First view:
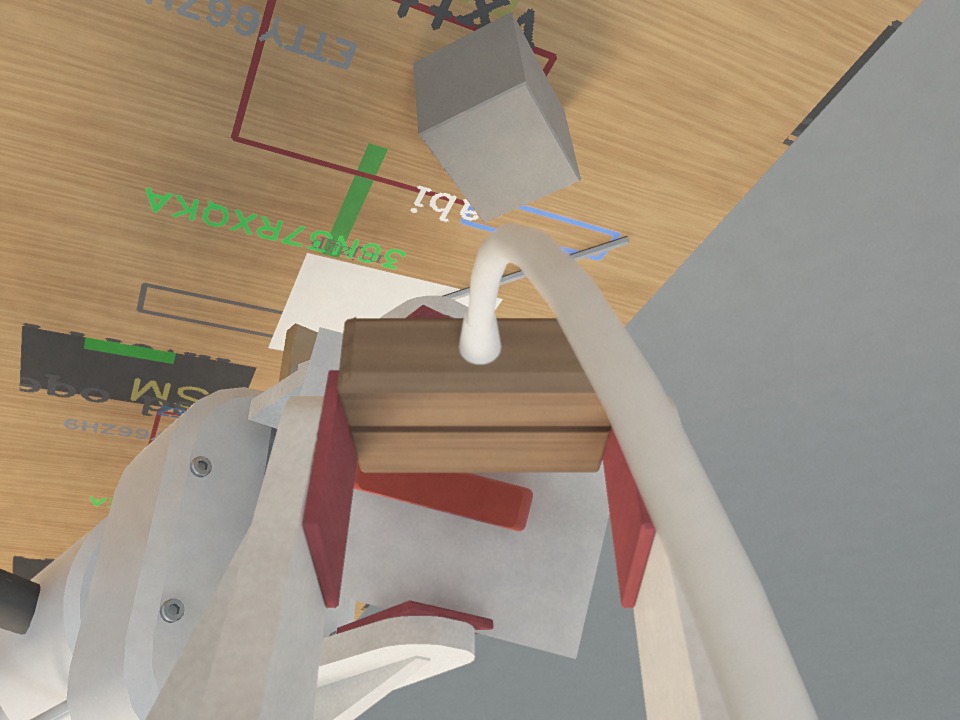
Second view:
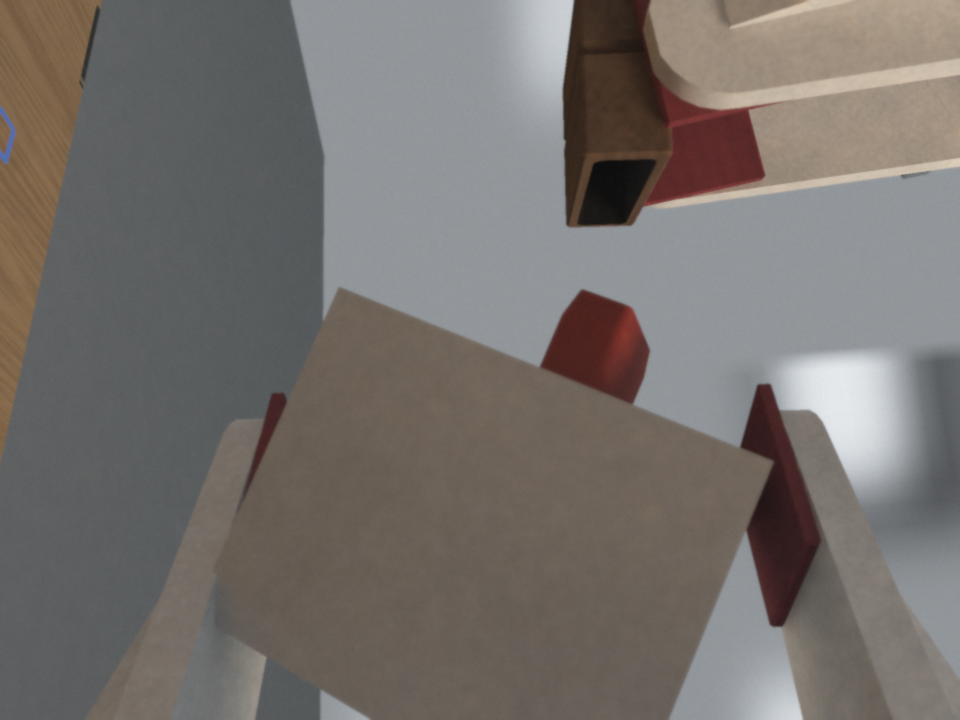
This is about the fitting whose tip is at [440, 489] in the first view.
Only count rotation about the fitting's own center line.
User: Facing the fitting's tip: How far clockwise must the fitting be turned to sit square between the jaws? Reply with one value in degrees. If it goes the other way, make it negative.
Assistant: -14
